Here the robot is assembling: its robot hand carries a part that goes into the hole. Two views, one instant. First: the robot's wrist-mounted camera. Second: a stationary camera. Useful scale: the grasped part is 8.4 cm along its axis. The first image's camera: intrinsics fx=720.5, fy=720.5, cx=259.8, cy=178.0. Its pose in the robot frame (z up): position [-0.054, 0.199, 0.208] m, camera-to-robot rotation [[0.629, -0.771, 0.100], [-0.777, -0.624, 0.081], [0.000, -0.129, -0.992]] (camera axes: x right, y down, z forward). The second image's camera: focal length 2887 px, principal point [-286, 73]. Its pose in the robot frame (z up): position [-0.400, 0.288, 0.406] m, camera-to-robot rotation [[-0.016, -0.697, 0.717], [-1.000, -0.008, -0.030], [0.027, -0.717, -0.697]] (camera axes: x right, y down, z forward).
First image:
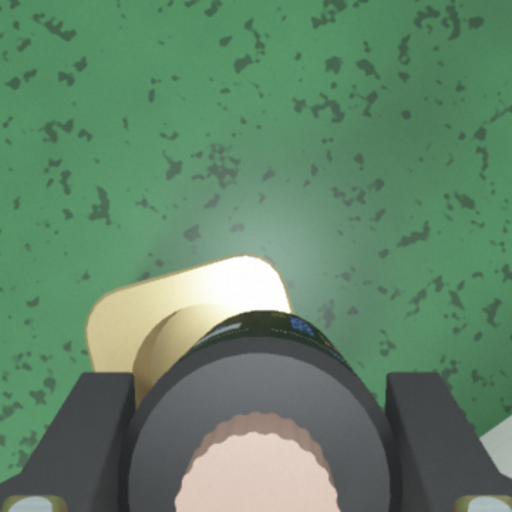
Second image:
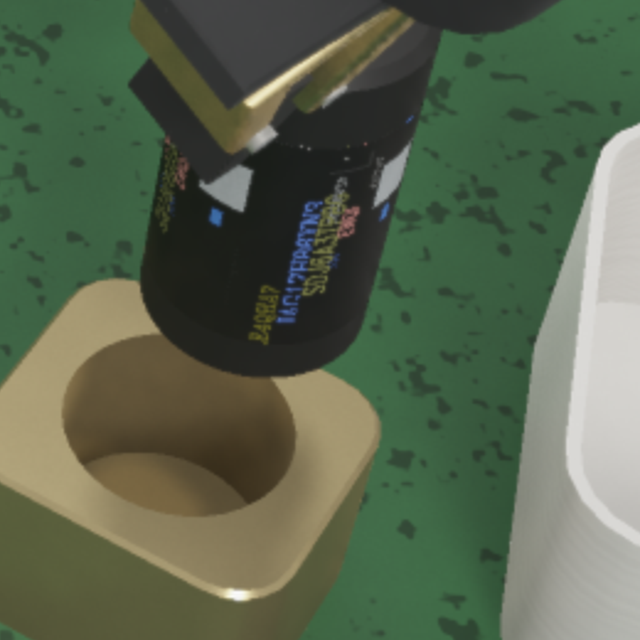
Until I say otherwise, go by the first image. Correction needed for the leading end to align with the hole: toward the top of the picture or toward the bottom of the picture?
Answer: down
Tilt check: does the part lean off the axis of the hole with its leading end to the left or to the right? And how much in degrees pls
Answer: 1 degree right
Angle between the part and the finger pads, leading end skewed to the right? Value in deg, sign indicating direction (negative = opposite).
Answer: 1
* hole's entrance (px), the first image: [209, 382]
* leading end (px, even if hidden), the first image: [264, 393]
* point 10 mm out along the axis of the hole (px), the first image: [206, 388]
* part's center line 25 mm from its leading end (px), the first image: [263, 415]
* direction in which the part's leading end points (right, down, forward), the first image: [0.02, 0.12, 0.99]
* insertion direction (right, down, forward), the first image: [0.00, 0.13, 0.99]
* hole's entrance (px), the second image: [178, 422]
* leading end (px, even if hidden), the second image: [250, 298]
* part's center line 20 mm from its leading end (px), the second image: [268, 219]
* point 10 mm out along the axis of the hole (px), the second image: [186, 385]
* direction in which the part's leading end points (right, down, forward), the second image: [-0.02, 0.71, 0.71]
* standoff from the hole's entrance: 21.7 mm
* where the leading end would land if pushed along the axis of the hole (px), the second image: [231, 379]
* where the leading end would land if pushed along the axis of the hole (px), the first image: [264, 379]
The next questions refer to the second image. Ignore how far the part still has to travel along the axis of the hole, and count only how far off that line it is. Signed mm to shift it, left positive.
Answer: 7.2 mm
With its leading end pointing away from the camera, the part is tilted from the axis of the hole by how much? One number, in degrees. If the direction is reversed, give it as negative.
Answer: 1
